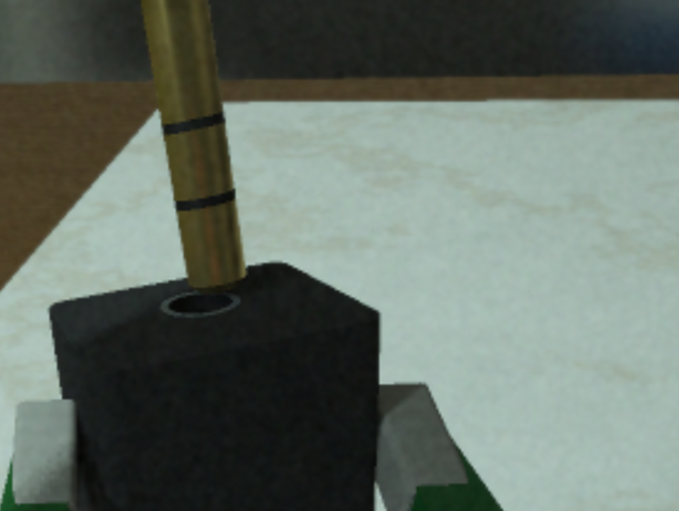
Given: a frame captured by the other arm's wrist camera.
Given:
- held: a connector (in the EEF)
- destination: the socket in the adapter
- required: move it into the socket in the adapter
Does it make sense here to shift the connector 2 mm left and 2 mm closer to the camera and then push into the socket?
No. Tilt the connector's back end 5 degrees right and 4 degrees closer to the camera, pivoting on its tip. Then make that move, and guide it straight in.
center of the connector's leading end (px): [218, 287]
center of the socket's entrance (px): [200, 303]
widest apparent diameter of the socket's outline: 65 px
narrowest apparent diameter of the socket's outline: 20 px
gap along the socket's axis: 1 mm
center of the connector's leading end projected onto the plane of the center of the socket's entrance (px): [219, 297]
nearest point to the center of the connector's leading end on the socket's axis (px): [199, 294]
